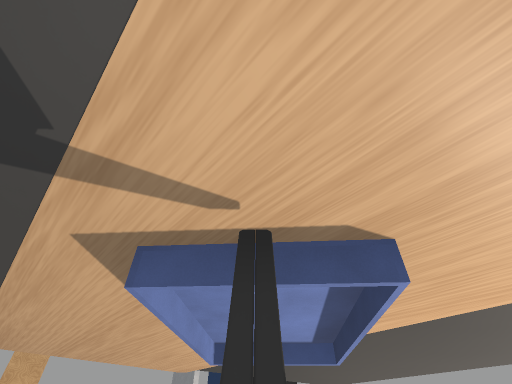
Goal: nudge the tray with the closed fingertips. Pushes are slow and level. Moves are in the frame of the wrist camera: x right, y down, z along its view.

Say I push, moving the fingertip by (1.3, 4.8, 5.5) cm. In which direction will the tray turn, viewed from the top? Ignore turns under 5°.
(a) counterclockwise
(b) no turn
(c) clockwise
b
